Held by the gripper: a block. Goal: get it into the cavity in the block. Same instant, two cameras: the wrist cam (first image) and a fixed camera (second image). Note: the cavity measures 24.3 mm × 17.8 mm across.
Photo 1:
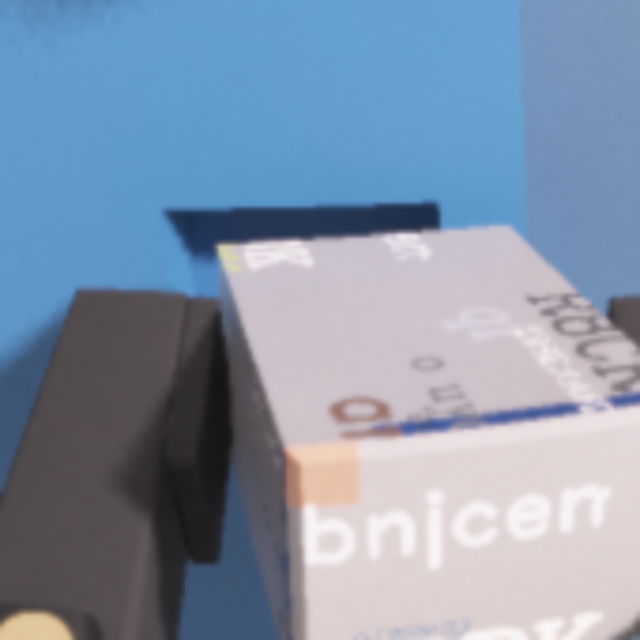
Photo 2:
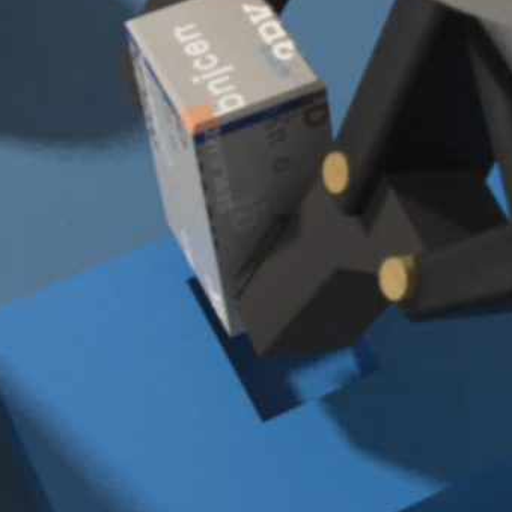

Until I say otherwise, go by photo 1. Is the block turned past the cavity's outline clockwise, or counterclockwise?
clockwise

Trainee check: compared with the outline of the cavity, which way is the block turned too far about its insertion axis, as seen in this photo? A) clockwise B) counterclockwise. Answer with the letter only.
A

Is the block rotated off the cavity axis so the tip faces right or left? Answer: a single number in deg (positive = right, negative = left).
-14

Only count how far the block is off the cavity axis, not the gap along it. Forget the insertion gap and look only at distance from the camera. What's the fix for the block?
Move it away from the camera.

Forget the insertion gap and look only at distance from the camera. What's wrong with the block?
Too close to the camera.

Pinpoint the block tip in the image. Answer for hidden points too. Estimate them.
[364, 331]

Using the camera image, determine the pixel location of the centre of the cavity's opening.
[305, 301]

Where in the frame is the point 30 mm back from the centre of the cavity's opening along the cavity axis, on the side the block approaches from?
[271, 457]

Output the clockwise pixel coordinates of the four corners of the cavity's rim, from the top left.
[161, 208], [439, 201], [446, 386], [178, 391]

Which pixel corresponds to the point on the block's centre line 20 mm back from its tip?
[425, 438]

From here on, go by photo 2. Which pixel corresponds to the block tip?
[258, 258]

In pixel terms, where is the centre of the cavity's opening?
[282, 323]

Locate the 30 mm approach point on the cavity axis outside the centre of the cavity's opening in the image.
[278, 202]

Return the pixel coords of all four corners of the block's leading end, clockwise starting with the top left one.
[175, 227], [280, 187], [346, 291], [234, 335]

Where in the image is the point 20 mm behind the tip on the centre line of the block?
[239, 148]

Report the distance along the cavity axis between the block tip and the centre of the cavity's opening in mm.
9.0 mm

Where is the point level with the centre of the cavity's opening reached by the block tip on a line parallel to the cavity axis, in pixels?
[260, 293]

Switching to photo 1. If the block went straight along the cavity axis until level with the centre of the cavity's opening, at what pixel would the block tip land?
[368, 292]
